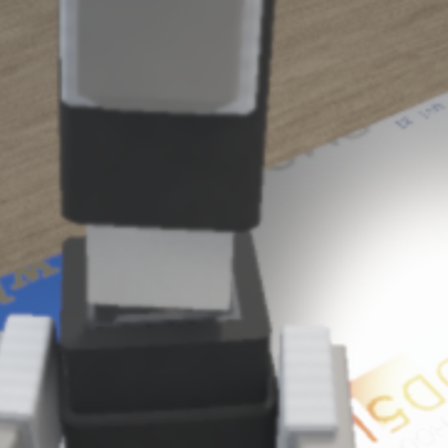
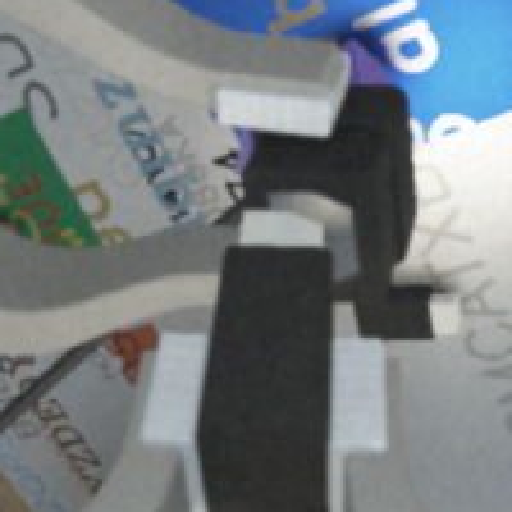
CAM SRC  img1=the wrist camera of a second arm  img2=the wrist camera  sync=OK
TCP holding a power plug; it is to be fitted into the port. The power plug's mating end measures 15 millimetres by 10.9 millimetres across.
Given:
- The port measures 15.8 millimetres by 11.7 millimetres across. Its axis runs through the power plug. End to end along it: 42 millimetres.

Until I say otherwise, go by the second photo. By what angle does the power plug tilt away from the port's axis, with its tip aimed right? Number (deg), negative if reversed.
-11
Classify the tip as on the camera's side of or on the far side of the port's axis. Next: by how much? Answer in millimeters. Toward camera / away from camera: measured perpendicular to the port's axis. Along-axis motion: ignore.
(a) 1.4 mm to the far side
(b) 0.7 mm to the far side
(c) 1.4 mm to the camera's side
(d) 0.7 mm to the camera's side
a
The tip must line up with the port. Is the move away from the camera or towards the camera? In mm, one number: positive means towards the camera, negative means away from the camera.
+1.4
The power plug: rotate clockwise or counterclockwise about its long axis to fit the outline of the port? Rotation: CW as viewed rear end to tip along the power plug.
Counterclockwise
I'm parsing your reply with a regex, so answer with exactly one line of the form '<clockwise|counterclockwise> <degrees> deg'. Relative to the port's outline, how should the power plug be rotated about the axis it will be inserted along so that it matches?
counterclockwise 7 deg
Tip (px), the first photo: (161, 281)
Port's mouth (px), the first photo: (161, 285)
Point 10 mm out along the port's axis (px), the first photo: (158, 218)
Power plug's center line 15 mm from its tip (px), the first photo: (163, 160)
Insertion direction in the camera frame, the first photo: [-0.04, 0.87, 0.49]
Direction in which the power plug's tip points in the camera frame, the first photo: [-0.07, 0.94, 0.32]
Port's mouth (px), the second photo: (314, 239)
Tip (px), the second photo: (284, 253)
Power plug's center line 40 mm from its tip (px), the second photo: (266, 474)
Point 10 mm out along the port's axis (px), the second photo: (298, 281)
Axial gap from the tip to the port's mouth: 3.8 mm
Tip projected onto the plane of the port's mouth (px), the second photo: (291, 237)
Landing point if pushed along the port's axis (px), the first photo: (162, 305)
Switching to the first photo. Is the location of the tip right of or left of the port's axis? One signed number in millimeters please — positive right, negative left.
0.0
